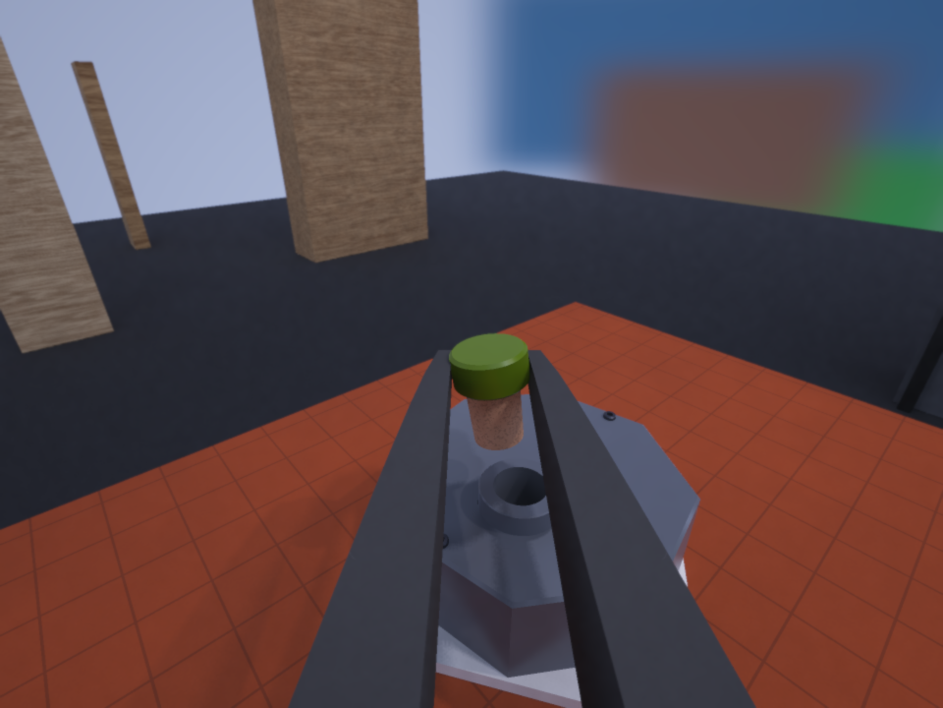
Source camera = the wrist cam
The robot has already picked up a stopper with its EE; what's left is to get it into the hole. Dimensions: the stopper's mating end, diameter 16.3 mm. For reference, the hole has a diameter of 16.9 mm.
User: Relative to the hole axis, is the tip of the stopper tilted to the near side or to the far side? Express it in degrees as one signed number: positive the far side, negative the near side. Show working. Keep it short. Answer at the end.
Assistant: Tip at (498, 435)
30 mm back along its center line: (487, 349)
If it were straight, that would be at (501, 350)
The difference has a component of 1.5 px to the far side
At about 1.62 px/mm, that's 1.5 / 1.62 = 0.9 mm
Its back end leans asin(0.9 / 30) = 2° that way, so its tip points to the near side
Answer: -2
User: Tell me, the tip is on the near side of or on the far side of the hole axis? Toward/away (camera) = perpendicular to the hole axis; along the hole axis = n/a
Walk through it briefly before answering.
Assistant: Tip at (498, 435), hole at (520, 485)
Gap along the axis ≈ 12.4 mm
Pushed straight in, it lands at (497, 465)
Its miss has a component of 17.8 px to the far side
Scale that way ≈ 2.17 px/mm
Offset = 17.8 / 2.17 = 8.2 mm
Answer: Far side
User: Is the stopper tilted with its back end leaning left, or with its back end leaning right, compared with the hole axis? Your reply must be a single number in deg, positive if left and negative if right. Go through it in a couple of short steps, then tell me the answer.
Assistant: Tip at (498, 435)
30 mm back along its center line: (487, 349)
If it were straight, that would be at (501, 350)
The difference has a component of 14.4 px left
At about 3.5 px/mm, that's 14.4 / 3.5 = 4.1 mm
Its back end leans asin(4.1 / 30) = 8° that way, so its tip points right
Answer: 8
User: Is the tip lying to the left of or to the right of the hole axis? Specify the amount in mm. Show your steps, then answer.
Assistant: Tip at (498, 435), hole at (520, 485)
Gap along the axis ≈ 12.4 mm
Pushed straight in, it lands at (497, 465)
Its miss has a component of 23.5 px left
Scale that way ≈ 3.16 px/mm
Offset = 23.5 / 3.16 = 7.4 mm
Answer: Left, 7.4 mm
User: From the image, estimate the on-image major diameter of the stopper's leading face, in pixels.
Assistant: 49 px
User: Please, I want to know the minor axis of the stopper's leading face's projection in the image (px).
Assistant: 28 px
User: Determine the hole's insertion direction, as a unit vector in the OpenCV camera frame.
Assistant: [0.00, 0.88, 0.47]
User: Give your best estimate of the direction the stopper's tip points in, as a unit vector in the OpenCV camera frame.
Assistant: [0.13, 0.89, 0.43]
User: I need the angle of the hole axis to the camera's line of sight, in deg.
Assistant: 47°
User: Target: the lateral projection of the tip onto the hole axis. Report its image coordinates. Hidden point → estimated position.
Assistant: (522, 453)
